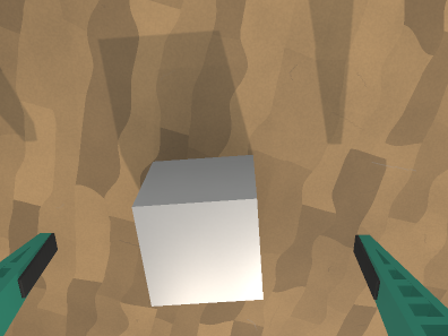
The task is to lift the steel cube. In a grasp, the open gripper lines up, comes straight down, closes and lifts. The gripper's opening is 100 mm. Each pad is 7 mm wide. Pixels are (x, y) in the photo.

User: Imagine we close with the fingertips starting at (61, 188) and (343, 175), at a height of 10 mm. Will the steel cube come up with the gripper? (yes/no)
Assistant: yes
